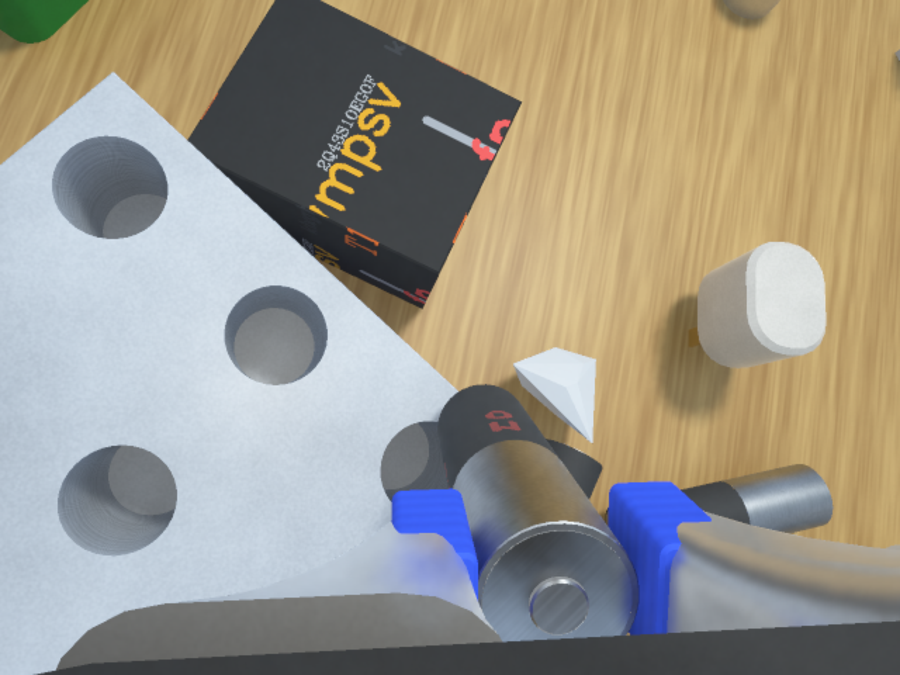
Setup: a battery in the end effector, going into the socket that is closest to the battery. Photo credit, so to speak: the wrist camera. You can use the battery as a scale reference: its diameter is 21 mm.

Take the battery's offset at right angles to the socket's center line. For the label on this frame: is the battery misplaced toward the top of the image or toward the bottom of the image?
Top
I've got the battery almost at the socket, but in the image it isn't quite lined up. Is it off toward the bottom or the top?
top
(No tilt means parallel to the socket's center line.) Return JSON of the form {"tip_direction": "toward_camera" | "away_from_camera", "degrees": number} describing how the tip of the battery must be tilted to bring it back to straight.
{"tip_direction": "toward_camera", "degrees": 6}
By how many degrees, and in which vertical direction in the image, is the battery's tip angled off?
17° up
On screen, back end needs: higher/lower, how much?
Higher, 17°
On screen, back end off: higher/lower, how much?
Lower, 17°
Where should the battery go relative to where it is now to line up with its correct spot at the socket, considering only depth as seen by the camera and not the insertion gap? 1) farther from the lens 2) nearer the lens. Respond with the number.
2
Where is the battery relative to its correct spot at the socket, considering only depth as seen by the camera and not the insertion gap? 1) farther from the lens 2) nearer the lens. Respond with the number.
1
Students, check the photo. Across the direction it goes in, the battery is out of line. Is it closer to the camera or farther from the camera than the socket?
Farther
